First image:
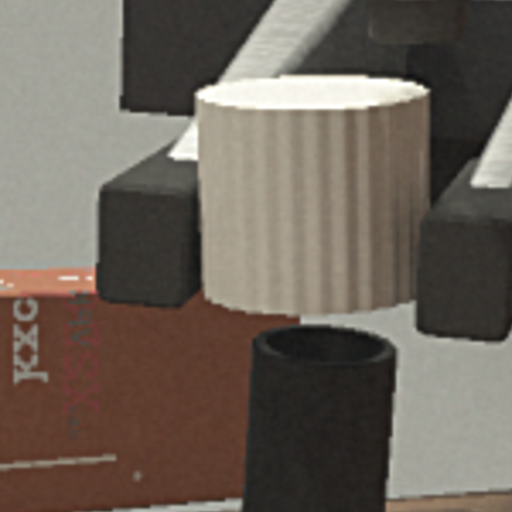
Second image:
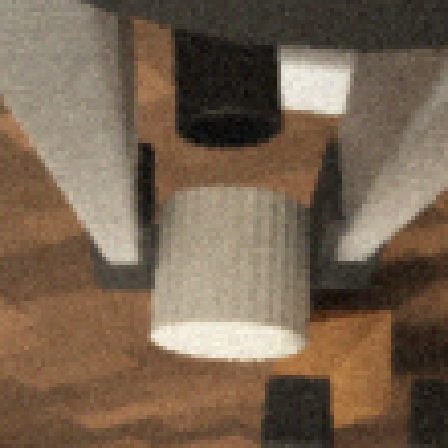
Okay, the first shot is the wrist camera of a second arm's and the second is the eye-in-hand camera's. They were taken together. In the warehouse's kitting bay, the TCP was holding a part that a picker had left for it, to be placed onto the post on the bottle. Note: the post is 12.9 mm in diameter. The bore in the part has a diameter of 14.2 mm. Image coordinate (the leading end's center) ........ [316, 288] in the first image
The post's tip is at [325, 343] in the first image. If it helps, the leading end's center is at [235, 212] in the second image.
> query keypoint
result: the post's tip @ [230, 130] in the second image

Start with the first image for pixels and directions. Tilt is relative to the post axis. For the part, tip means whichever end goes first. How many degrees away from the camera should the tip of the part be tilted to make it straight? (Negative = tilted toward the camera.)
2°

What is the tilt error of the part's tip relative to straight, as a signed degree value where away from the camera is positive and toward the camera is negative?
-2°

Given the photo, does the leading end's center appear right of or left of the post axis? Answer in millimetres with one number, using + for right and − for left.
-1

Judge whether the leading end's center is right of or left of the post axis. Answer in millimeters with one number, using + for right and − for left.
-1

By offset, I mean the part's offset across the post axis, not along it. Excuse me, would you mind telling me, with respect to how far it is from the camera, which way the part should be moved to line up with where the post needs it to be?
Farther from the camera

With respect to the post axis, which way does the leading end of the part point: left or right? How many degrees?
5 degrees right
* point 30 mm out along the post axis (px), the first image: [348, 4]
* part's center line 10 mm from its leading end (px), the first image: [313, 170]
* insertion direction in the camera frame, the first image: [-0.07, 0.96, 0.27]
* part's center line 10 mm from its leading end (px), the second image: [231, 289]
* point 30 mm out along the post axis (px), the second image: [241, 376]
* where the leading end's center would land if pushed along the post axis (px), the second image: [232, 156]
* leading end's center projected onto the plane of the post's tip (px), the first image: [310, 372]
